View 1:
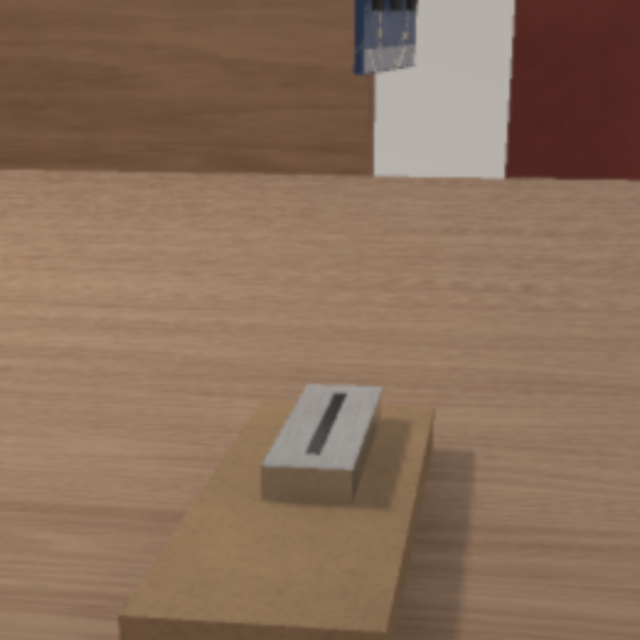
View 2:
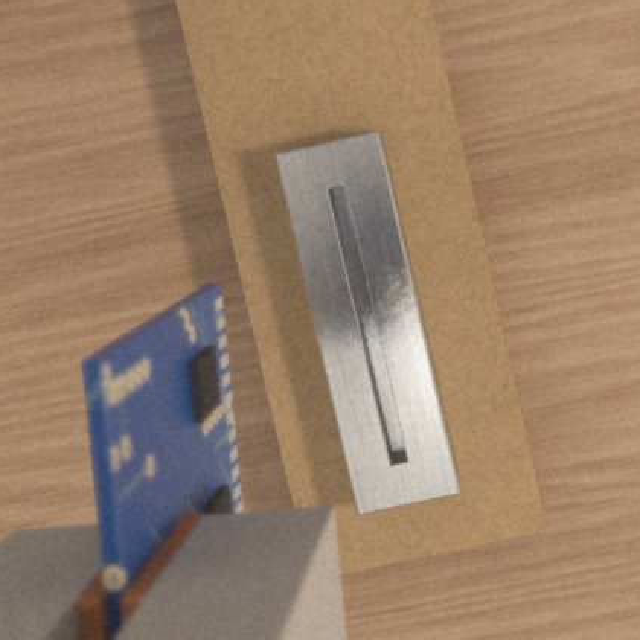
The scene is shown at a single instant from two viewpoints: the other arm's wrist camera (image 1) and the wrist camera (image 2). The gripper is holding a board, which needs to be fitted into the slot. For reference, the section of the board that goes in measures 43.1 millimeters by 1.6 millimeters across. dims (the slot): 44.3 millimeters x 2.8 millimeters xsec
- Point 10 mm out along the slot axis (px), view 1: [327, 371]

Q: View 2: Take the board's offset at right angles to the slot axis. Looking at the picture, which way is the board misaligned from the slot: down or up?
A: Down

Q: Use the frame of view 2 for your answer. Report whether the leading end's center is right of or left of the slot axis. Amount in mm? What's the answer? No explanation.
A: Left, 8.4 mm

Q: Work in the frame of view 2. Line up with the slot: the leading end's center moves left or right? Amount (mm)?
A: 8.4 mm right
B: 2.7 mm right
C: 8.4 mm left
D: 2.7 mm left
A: A
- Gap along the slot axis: 64.6 mm
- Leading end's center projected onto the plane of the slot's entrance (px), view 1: [377, 417]
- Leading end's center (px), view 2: [233, 482]

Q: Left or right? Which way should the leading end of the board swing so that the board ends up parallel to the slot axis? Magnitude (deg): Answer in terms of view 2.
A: 0 degrees
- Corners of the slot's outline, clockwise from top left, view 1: [333, 392], [346, 393], [319, 454], [304, 453]

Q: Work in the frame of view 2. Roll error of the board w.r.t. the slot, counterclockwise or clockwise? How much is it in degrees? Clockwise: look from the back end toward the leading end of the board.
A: Clockwise, 8 degrees
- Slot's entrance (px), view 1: [327, 421]
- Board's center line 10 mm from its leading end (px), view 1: [388, 10]
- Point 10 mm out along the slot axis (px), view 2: [361, 336]
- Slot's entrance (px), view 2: [367, 325]
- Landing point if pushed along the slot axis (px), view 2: [313, 366]
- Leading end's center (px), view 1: [386, 70]

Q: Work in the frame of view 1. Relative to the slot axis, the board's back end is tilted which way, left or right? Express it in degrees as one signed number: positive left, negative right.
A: 0
